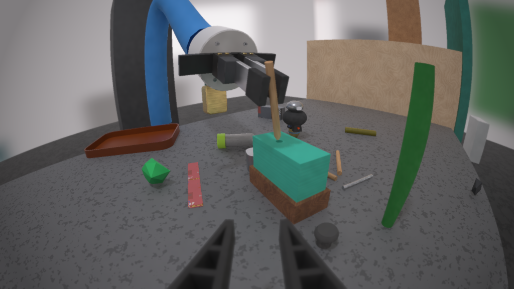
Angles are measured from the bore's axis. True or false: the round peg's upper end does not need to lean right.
false
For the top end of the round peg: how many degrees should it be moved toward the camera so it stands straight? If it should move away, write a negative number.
-18°
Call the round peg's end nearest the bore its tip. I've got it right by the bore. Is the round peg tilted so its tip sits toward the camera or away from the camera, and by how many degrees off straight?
Tip away from the camera, 18°
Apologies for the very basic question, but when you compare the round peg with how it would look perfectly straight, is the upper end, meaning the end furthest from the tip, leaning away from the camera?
No
